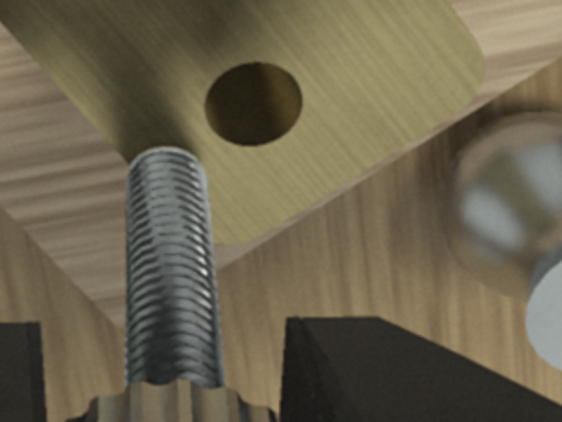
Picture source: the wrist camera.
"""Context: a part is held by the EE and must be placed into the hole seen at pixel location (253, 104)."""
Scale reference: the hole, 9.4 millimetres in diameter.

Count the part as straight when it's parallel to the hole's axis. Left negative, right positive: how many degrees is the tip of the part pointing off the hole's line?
7°

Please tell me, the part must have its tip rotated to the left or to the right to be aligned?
To the left.

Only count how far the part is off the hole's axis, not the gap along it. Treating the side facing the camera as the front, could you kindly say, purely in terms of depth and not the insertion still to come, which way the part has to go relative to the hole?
Toward the front

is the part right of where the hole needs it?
no

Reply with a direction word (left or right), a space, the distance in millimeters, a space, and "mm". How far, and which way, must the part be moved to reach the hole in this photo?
right 9.9 mm

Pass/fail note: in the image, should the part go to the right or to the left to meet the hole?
To the right
